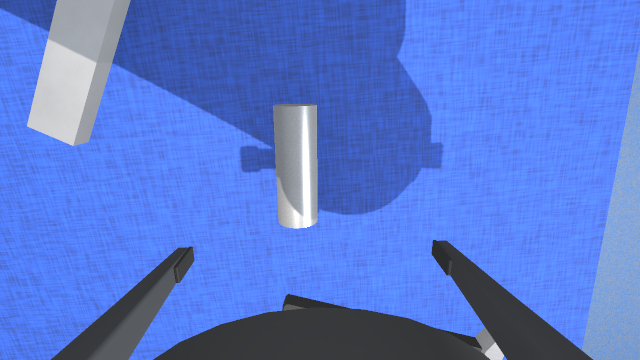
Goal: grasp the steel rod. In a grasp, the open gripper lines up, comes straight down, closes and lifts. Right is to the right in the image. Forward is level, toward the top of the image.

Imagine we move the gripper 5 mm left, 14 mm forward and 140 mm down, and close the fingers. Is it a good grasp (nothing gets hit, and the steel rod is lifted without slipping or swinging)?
Yes

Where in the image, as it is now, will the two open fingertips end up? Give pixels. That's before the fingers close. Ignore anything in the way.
(243, 157) and (369, 155)

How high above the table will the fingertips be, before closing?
17 mm
